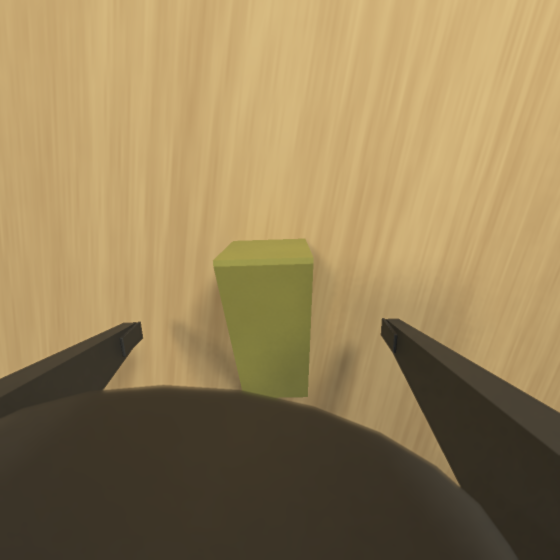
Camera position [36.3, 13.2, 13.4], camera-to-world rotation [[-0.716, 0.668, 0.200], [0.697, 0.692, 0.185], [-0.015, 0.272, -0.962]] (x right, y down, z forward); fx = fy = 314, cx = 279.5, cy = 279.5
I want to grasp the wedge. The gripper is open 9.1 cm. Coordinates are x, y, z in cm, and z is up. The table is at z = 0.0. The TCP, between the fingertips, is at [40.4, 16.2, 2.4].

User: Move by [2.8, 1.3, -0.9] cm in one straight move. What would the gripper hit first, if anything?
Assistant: Nothing

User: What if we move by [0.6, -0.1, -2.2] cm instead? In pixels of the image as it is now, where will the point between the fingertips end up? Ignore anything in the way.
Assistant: [252, 315]

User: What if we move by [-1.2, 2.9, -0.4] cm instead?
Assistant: [333, 353]
